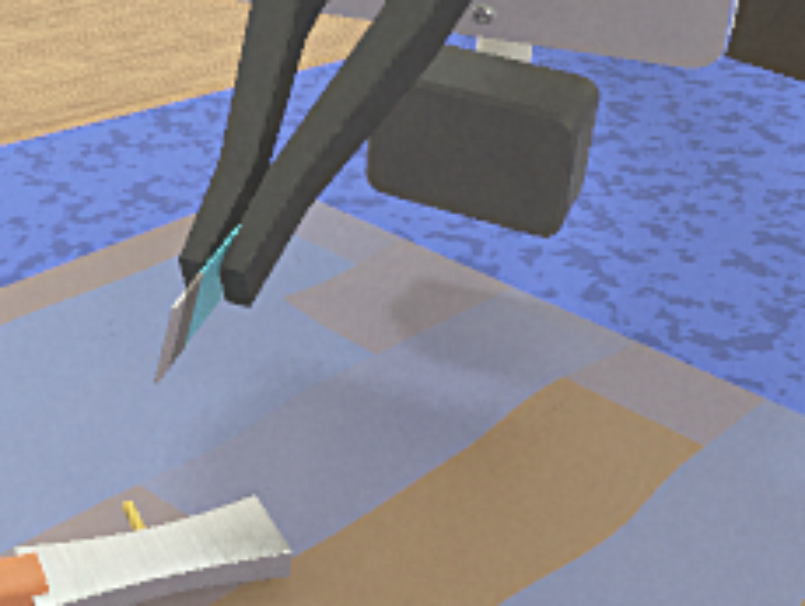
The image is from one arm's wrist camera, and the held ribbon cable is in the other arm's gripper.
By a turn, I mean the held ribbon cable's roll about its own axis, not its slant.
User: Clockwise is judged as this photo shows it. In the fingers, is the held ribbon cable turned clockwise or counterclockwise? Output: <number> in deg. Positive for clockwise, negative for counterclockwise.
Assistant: 14
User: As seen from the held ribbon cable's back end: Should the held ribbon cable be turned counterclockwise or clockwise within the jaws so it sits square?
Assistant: clockwise
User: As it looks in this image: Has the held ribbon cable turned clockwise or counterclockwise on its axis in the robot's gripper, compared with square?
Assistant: clockwise
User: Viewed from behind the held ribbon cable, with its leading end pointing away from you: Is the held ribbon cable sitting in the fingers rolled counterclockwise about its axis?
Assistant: yes
